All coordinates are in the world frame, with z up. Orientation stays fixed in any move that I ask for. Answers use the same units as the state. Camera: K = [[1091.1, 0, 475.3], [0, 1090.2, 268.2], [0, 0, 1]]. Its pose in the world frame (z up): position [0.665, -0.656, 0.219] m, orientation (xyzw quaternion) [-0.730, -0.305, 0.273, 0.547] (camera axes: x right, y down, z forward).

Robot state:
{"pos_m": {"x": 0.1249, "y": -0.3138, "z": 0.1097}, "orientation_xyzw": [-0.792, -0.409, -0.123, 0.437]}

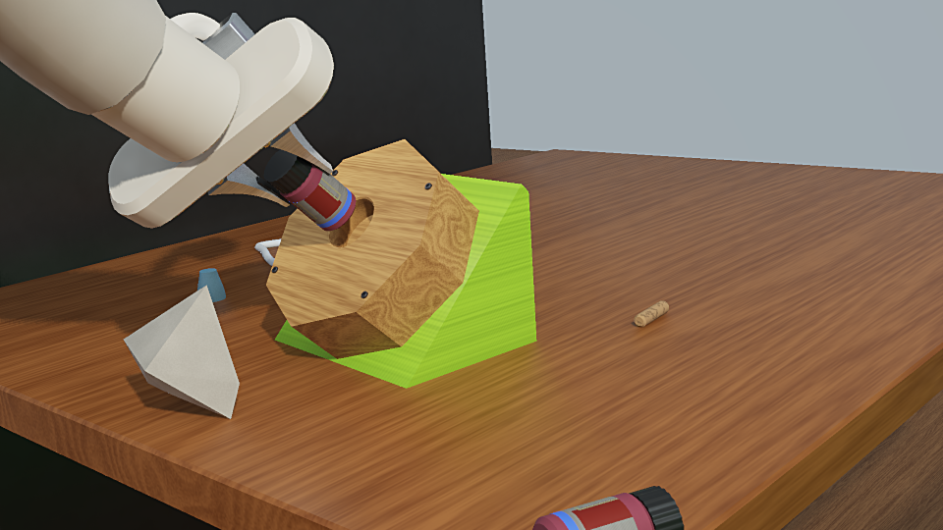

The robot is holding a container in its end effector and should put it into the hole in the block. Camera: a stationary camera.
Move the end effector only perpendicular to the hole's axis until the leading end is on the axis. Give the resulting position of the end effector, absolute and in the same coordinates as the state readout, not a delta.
{"x": 0.1233, "y": -0.3135, "z": 0.1100}
